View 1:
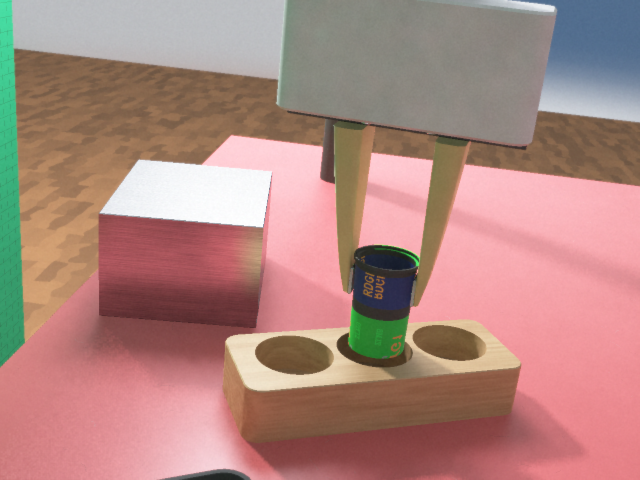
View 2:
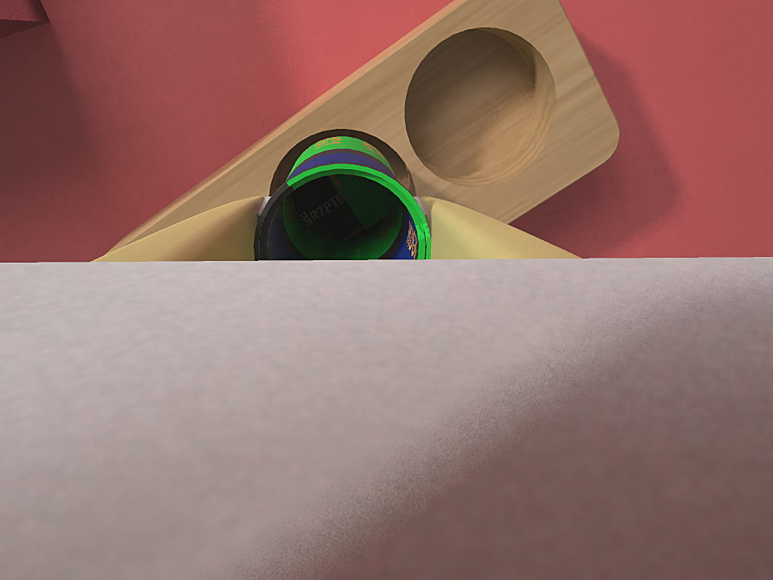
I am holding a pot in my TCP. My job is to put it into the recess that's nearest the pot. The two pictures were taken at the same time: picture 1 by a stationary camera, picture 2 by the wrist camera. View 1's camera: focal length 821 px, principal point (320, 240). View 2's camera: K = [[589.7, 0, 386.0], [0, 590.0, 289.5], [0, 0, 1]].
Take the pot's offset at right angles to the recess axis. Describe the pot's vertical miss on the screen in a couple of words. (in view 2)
Too far up
